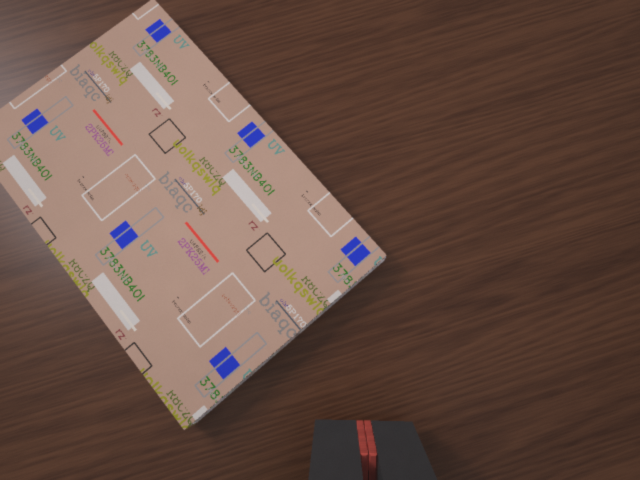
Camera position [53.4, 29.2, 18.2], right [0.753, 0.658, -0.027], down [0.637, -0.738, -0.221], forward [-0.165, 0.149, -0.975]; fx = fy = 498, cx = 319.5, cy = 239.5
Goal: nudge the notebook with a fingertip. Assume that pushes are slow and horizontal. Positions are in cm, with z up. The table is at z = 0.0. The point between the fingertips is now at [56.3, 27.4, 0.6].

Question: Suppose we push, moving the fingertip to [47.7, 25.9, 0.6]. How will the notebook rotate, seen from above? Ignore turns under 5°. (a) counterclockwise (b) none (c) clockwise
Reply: c
